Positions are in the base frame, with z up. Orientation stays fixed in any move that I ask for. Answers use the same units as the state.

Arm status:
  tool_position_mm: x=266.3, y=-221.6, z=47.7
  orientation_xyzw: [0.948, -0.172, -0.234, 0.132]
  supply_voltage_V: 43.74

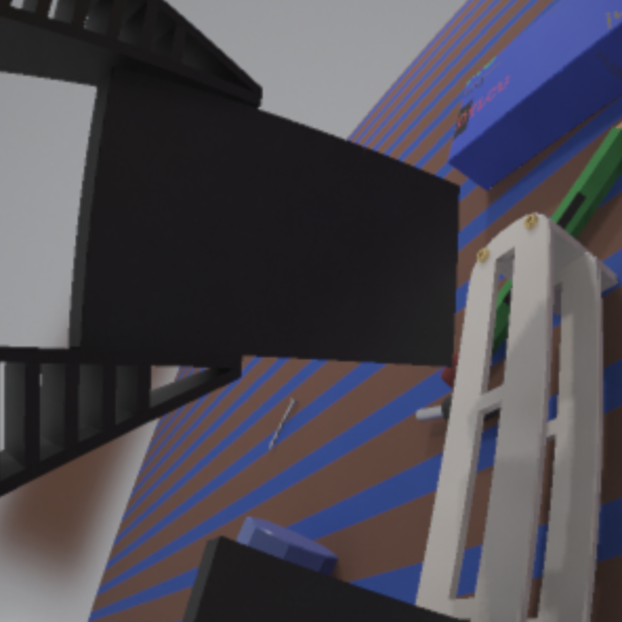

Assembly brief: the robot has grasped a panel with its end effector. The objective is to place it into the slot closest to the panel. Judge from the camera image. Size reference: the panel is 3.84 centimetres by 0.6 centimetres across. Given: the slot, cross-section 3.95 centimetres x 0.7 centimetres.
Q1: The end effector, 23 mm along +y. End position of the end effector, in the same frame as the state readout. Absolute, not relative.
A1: x=266.3, y=-198.6, z=47.7

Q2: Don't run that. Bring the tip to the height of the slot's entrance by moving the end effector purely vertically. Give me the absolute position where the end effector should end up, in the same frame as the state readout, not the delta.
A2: x=266.3, y=-221.6, z=31.1
